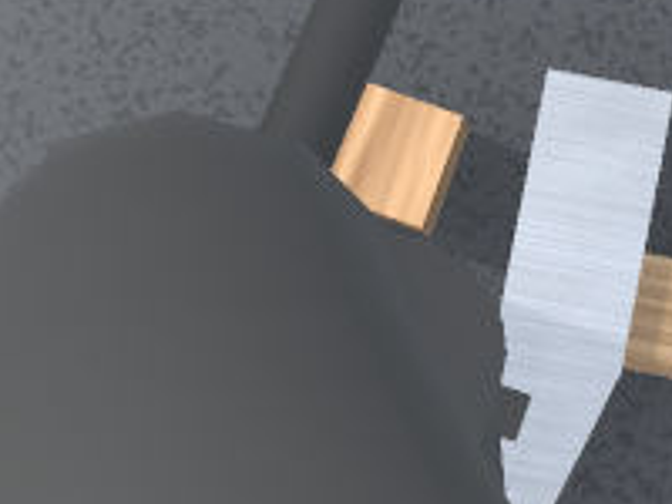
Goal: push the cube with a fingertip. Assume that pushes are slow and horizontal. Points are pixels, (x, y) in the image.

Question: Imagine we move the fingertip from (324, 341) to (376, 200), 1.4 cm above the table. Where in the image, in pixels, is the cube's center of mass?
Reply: (391, 157)

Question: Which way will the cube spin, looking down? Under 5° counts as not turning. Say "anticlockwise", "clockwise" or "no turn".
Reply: no turn
